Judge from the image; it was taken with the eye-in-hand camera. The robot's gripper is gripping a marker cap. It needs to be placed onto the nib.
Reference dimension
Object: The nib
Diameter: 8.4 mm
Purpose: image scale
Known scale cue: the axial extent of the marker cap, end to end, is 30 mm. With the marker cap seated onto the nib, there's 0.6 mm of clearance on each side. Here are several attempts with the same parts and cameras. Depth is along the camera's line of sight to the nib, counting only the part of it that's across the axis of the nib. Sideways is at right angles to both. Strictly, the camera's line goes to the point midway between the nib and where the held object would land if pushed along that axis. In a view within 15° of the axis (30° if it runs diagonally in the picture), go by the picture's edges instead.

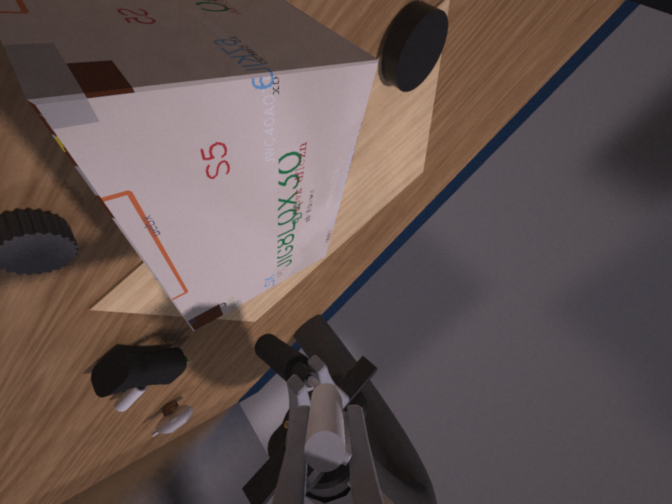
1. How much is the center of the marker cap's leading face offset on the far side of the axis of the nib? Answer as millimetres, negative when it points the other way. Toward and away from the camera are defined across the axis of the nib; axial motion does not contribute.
-2.6

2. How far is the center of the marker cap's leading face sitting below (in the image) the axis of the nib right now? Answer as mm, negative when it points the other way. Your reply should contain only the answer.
1.9

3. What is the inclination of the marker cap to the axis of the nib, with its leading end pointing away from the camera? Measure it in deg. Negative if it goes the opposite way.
26.1

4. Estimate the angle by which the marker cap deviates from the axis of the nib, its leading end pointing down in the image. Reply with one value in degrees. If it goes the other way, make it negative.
-24.1

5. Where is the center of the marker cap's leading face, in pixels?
[326, 397]

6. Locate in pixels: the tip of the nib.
[321, 387]

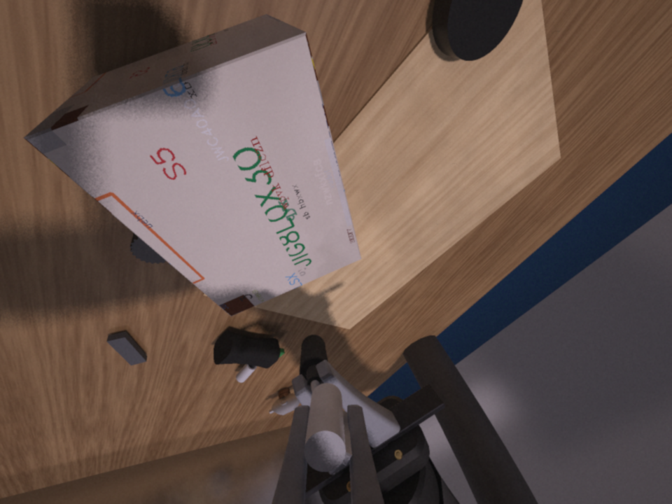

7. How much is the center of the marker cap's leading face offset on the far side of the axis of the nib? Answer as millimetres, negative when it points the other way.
1.4

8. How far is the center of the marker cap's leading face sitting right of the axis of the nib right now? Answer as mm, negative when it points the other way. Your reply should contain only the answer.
4.7

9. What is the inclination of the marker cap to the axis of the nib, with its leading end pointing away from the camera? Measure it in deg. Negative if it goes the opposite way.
-3.3

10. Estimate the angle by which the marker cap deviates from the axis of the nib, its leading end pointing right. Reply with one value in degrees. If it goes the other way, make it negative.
5.0

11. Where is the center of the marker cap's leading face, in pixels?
[326, 397]

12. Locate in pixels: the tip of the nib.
[315, 394]

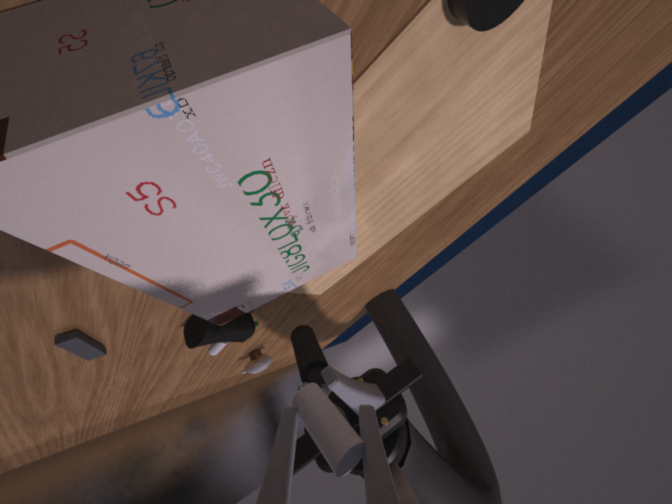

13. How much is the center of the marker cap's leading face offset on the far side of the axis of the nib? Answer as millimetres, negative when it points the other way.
-10.5

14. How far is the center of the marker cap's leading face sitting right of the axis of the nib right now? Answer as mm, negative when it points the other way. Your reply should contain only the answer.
-7.4

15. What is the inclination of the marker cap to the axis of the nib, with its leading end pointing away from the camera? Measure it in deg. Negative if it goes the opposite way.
-17.1

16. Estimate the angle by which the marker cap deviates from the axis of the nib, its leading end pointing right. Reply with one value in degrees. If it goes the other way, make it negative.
-17.7

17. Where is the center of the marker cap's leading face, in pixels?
[305, 395]

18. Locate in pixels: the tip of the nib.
[326, 404]

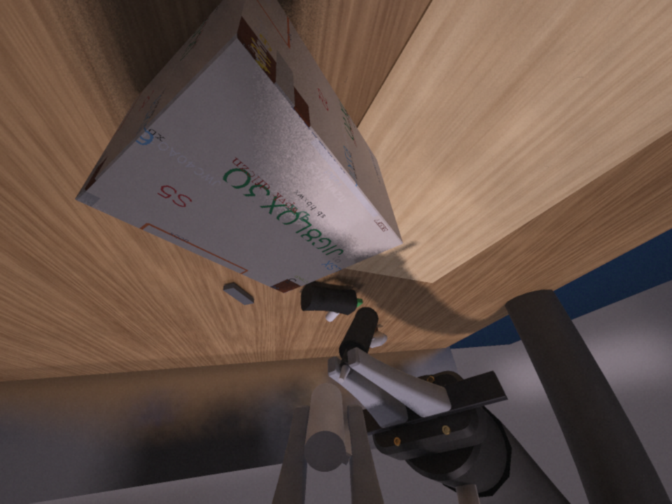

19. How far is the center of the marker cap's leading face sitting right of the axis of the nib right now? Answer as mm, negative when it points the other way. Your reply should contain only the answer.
-2.9

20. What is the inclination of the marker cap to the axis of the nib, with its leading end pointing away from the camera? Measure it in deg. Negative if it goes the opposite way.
17.5

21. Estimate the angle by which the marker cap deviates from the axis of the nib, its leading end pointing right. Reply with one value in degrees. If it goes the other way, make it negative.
-12.4

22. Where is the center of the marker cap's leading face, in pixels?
[326, 397]

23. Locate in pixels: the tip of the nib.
[341, 380]

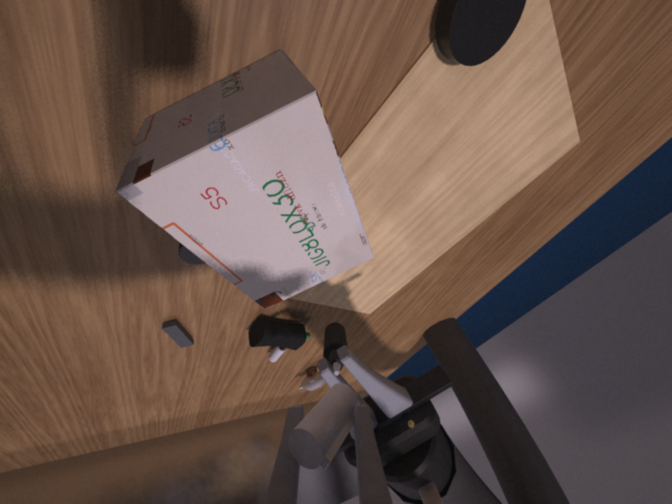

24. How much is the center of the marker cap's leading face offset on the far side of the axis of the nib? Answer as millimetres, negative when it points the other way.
-2.4

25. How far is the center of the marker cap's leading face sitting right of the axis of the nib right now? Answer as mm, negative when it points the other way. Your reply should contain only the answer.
2.7

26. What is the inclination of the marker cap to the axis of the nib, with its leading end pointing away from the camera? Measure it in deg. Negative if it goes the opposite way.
-1.2

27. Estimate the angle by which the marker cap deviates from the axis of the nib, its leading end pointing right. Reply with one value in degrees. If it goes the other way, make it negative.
27.8

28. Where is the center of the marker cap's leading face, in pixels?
[343, 398]

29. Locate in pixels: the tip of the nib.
[336, 373]

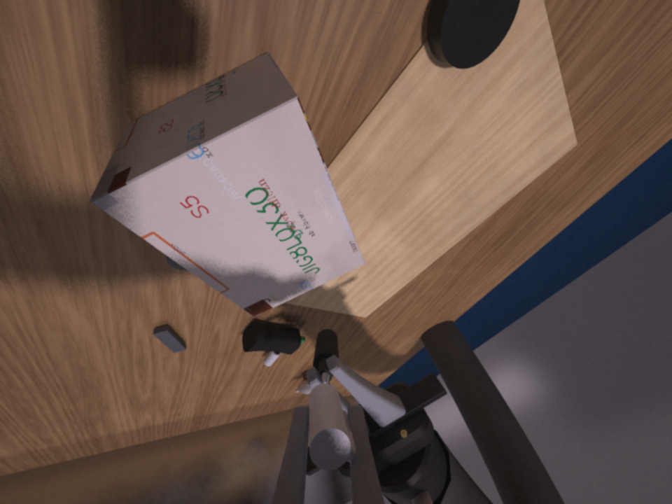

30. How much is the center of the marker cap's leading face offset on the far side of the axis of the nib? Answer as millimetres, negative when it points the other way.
-6.2

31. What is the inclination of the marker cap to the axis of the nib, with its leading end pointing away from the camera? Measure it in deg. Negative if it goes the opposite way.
1.7

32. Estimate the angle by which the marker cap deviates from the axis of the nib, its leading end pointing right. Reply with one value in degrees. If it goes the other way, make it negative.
-5.3

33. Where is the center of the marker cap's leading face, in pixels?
[324, 398]

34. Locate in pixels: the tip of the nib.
[325, 384]

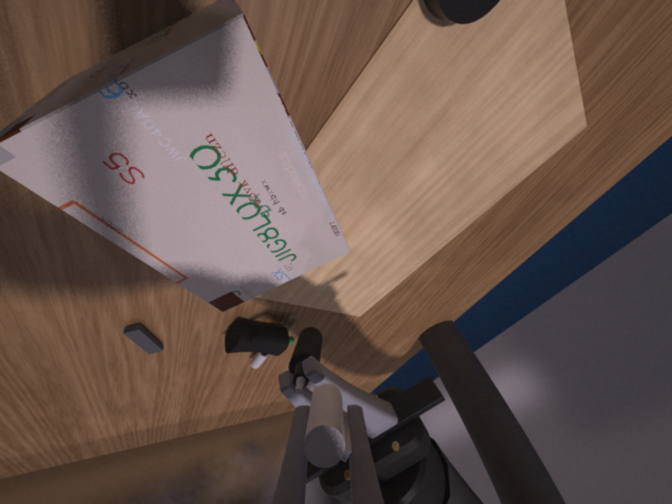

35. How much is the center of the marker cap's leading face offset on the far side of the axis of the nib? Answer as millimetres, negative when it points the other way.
1.1

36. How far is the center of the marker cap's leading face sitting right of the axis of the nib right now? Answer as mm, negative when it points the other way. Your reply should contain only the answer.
12.8

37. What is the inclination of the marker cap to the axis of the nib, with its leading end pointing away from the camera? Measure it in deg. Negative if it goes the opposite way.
3.3

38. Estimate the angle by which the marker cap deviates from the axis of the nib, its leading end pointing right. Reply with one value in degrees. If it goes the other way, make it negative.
0.9

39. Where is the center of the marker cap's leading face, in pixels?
[326, 398]

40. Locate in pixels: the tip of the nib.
[298, 391]

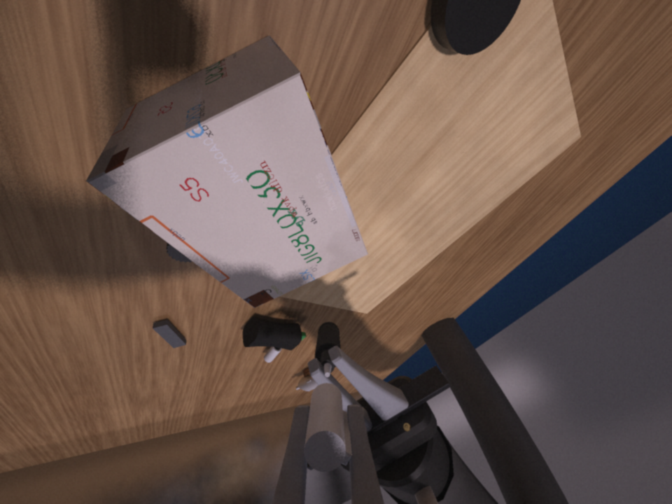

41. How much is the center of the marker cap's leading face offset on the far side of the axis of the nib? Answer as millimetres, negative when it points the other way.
0.0

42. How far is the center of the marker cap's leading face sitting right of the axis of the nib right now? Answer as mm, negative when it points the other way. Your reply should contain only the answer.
0.0

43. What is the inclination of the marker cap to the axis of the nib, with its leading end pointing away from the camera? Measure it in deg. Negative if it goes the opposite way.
0.0

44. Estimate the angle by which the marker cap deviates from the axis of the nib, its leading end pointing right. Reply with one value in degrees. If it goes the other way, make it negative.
0.0

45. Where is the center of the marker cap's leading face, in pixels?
[326, 397]

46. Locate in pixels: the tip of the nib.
[327, 374]
